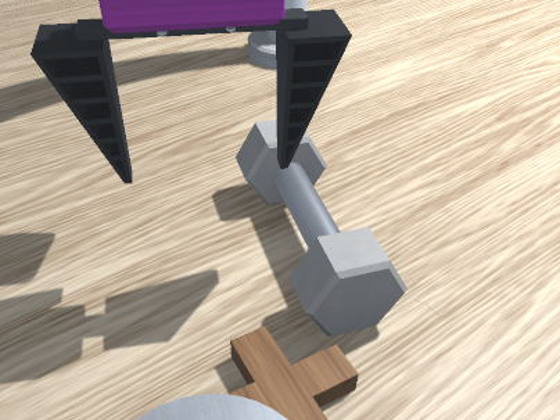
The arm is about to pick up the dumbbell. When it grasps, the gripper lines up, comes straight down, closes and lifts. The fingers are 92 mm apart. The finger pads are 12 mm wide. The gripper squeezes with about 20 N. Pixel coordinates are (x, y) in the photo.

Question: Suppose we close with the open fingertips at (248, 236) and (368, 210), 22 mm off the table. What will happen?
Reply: It's held firmly, and lifts cleanly.
